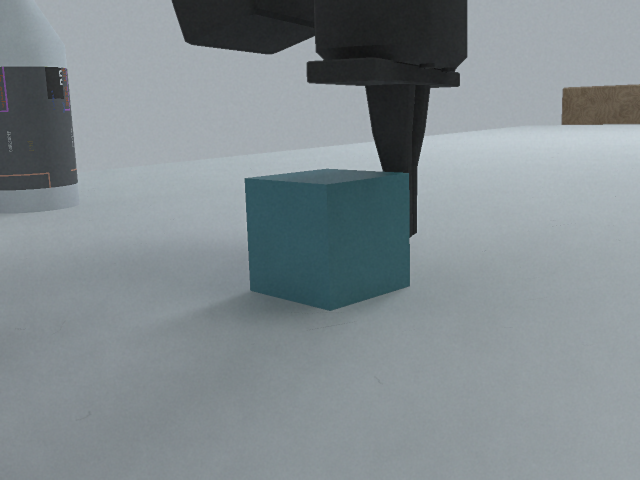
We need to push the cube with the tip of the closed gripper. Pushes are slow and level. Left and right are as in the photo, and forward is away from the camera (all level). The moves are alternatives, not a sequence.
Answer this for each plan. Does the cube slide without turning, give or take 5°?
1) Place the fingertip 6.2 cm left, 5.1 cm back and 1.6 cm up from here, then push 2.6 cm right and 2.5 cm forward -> Yes
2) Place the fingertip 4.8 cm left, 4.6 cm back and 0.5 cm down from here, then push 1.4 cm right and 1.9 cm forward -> Yes
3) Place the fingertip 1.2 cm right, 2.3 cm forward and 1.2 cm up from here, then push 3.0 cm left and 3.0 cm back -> Yes
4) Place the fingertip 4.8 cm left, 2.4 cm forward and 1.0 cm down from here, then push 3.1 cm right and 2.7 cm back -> No
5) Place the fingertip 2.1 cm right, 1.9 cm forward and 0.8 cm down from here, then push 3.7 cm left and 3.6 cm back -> No
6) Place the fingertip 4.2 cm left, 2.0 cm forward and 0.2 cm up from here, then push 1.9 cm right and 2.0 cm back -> No
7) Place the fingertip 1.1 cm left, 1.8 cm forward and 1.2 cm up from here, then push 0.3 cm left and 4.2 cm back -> No
